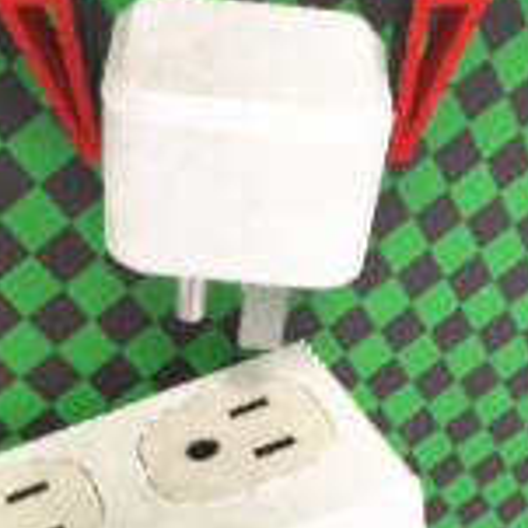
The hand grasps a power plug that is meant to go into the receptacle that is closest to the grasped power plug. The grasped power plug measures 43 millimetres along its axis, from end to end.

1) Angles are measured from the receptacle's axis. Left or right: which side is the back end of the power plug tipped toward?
Right

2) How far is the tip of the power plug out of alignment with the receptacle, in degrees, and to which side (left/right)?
14 degrees, left

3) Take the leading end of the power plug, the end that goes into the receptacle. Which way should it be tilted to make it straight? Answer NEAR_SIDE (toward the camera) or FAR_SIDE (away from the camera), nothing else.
NEAR_SIDE

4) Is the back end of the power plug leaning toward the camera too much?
Yes

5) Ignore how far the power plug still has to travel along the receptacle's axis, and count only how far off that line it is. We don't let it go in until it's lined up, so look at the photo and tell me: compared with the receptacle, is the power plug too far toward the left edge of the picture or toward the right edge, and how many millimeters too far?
Toward the right edge, 4 mm

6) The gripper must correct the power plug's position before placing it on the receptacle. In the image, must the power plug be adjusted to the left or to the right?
To the left

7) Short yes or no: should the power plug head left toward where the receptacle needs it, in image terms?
Yes

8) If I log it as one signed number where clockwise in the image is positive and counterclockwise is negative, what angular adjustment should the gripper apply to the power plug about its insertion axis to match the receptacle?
-22°

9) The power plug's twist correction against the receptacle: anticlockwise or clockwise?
The twist correction is anticlockwise.

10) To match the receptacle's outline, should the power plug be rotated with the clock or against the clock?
against
